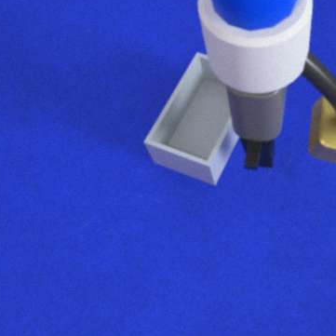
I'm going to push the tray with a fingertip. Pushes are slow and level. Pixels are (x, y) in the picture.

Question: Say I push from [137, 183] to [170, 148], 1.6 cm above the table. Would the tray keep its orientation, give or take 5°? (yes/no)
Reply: yes
